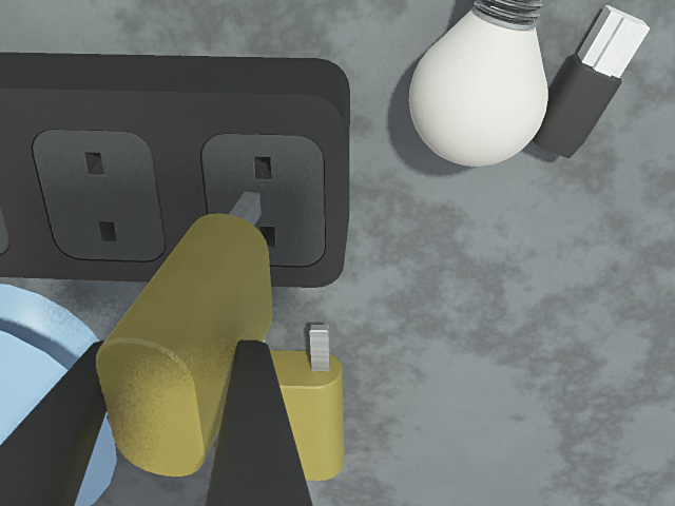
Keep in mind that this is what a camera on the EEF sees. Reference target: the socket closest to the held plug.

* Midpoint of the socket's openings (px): (265, 203)
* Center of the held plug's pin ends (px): (256, 238)
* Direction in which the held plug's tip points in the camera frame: [0.22, -0.54, 0.81]
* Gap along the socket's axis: 0.0158 m
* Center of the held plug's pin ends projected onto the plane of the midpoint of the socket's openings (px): (265, 209)

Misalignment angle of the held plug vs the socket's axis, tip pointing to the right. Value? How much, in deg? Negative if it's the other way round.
9

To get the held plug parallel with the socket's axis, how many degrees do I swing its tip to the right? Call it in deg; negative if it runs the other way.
-9

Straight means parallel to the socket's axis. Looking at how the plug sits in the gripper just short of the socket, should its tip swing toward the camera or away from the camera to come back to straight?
Its tip should swing 3° away from the camera.

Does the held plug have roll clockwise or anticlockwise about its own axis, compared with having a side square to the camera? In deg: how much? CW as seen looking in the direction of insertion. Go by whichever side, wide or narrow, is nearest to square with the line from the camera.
Anticlockwise, 29 deg

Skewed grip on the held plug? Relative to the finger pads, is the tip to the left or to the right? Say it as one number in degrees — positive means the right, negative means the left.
13

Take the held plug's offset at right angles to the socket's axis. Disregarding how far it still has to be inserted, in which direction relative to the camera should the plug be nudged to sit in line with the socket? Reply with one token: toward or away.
toward
